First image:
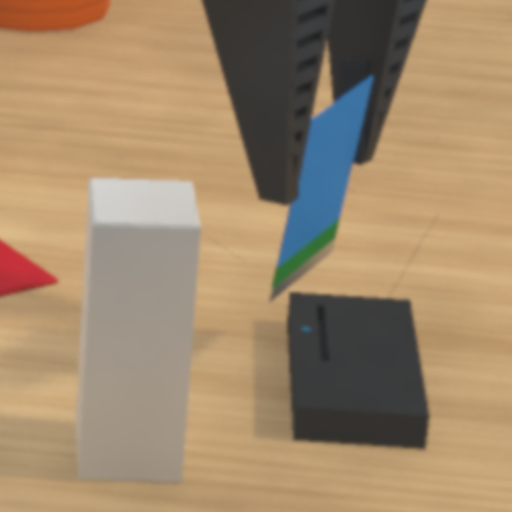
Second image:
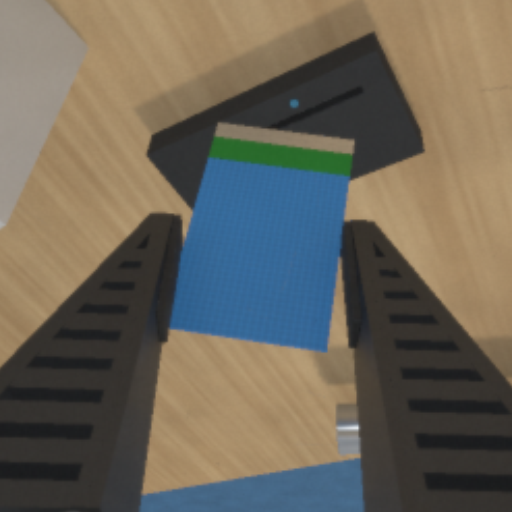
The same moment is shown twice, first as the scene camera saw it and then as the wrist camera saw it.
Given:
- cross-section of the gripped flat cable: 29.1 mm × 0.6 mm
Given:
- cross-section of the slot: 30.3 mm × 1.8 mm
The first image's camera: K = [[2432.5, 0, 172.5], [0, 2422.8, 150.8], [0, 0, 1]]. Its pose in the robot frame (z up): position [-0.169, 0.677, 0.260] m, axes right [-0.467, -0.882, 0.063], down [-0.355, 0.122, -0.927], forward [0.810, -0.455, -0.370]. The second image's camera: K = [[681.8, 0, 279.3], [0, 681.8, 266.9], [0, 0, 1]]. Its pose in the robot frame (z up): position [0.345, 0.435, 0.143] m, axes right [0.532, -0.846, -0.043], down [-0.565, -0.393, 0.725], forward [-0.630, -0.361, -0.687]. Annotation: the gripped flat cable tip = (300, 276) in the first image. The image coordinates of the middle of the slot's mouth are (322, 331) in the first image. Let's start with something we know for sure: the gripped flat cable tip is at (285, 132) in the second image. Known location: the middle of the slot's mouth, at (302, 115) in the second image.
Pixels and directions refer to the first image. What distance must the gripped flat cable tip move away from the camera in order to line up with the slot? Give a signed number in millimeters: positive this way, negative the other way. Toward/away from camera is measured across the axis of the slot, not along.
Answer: 1
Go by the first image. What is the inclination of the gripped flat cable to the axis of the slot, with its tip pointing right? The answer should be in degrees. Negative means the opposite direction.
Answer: -6
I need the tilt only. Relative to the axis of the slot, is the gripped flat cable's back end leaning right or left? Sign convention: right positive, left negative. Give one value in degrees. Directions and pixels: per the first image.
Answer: 6
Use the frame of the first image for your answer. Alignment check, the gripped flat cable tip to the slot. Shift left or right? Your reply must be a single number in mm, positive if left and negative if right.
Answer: -6
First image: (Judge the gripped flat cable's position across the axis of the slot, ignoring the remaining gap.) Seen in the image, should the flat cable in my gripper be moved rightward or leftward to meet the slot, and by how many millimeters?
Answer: Rightward, 6 mm
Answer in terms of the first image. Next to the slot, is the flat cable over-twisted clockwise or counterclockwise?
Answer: clockwise
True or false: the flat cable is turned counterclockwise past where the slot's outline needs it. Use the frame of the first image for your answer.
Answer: False
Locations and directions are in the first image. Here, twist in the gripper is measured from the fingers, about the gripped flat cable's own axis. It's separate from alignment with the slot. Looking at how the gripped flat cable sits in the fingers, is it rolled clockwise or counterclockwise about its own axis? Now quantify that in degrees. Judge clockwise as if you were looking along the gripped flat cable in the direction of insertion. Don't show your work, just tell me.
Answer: 1° counterclockwise
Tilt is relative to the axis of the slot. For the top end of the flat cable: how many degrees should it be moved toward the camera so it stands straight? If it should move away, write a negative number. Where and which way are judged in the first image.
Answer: -10°
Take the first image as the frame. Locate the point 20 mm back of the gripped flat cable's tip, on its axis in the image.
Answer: (316, 206)
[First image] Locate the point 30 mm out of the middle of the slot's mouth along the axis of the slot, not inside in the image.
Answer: (333, 216)
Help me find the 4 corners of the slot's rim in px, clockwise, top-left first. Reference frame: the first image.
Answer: (316, 304), (323, 304), (328, 360), (321, 359)
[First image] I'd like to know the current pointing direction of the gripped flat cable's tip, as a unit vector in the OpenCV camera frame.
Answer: [-0.15, 0.83, 0.53]
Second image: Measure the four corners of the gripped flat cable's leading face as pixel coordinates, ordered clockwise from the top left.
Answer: (221, 122), (351, 139), (351, 141), (221, 124)
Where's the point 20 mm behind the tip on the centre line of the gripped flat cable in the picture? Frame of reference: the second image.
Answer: (270, 205)
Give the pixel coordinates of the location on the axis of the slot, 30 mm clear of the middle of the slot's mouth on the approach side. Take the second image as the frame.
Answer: (299, 201)
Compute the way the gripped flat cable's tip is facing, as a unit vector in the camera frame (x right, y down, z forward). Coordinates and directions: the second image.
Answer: [0.15, -0.82, 0.54]
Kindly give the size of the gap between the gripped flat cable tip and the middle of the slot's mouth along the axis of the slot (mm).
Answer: 14
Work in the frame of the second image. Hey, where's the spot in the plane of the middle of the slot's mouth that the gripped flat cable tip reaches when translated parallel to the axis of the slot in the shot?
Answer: (288, 95)
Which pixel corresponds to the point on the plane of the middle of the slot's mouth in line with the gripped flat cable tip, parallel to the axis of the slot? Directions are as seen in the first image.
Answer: (295, 330)
